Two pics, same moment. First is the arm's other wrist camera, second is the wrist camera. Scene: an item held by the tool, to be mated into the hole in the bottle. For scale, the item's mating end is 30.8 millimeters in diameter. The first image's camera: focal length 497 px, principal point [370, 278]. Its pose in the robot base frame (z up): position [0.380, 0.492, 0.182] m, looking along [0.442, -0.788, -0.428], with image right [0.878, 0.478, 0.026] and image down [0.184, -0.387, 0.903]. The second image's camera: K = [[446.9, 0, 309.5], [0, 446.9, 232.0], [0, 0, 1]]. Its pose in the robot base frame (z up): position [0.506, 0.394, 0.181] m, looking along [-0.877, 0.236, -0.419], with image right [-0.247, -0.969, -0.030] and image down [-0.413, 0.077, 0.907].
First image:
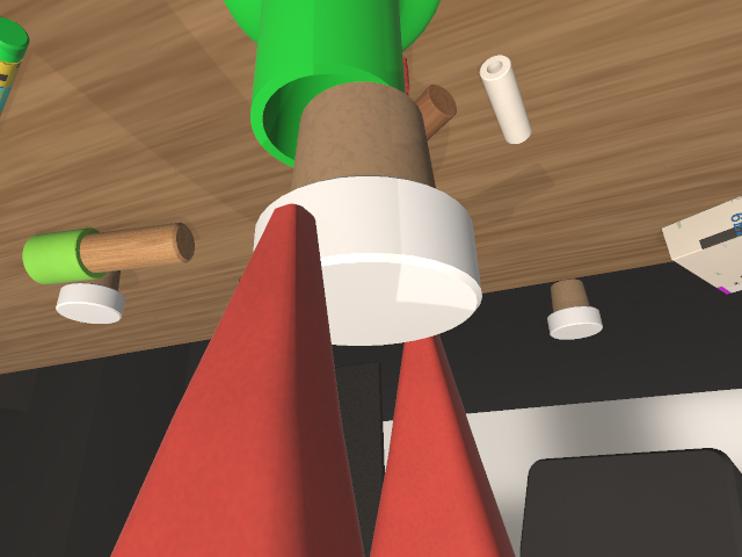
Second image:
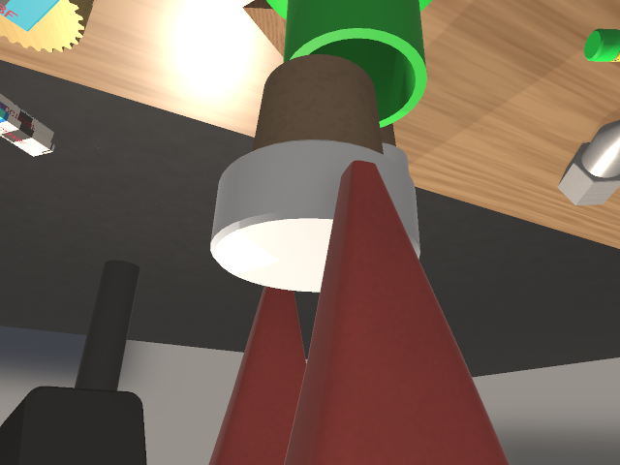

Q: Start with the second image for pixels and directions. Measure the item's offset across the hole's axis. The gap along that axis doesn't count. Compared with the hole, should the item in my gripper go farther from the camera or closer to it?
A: It should go farther from the camera.
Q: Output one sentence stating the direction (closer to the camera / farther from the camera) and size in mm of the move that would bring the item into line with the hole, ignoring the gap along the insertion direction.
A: Move it 2.7 mm farther from the camera.
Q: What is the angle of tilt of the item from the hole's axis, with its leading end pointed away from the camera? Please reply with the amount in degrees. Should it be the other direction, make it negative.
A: 0
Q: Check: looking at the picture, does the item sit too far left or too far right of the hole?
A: Too far left
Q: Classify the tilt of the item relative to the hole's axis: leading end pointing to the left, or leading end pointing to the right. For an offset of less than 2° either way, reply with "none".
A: none
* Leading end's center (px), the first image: [361, 130]
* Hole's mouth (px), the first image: [329, 126]
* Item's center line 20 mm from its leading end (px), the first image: [363, 204]
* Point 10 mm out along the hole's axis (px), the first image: [329, 160]
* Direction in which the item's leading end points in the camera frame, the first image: [-0.03, -0.90, 0.43]
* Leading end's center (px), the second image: [319, 97]
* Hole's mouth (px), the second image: [353, 87]
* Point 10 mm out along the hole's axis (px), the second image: [353, 118]
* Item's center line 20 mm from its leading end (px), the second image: [317, 165]
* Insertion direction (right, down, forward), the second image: [0.03, -0.91, 0.42]
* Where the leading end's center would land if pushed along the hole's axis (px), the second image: [319, 80]
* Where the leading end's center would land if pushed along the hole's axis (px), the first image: [361, 111]
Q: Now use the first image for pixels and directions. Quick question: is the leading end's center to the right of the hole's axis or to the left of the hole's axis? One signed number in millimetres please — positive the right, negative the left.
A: 7.4
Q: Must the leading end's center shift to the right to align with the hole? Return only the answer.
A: No
